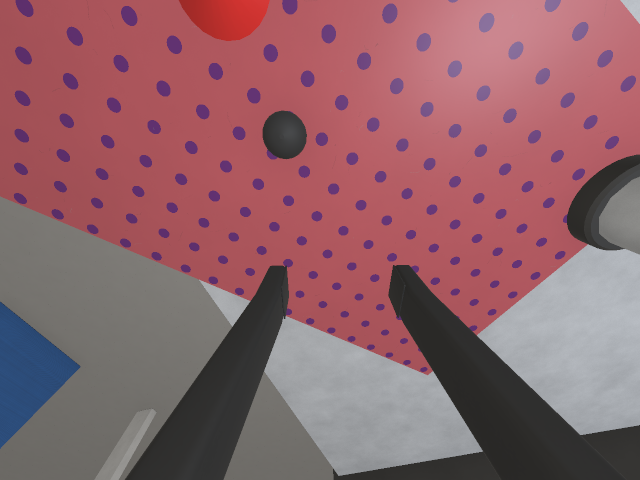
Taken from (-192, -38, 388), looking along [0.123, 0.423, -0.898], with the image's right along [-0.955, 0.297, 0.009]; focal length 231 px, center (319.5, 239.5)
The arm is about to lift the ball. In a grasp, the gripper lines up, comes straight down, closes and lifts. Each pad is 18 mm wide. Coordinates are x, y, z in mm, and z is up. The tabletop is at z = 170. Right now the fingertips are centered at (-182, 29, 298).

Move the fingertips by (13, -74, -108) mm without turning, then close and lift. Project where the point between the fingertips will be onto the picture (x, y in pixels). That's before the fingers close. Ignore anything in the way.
(285, 125)

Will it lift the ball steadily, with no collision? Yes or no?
Yes

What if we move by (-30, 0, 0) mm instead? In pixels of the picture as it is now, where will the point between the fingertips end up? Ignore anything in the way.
(402, 264)

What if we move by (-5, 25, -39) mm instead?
(350, 273)

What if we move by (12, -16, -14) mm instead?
(307, 245)

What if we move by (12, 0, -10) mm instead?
(316, 275)

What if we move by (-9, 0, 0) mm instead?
(356, 276)

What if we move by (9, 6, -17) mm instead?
(323, 275)

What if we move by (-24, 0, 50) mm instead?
(441, 370)

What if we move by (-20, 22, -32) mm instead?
(374, 269)
